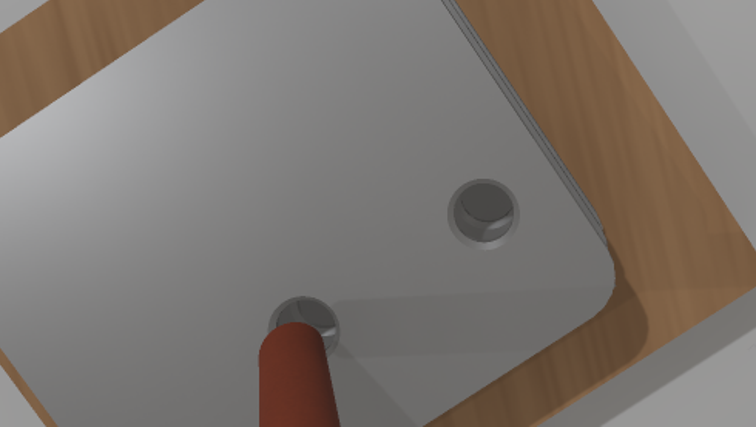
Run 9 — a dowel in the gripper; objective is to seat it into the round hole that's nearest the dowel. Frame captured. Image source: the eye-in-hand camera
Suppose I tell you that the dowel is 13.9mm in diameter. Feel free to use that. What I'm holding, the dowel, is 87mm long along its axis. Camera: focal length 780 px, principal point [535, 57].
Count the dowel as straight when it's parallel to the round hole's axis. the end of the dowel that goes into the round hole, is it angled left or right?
left
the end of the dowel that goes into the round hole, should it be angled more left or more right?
right
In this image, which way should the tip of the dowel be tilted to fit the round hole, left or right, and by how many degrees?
Right, 19 degrees
